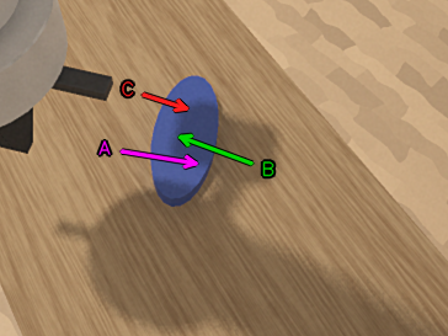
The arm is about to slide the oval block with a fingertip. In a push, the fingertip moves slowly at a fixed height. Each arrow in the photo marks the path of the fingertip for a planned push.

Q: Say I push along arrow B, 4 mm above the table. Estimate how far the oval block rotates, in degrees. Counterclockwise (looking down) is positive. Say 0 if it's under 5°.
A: 0
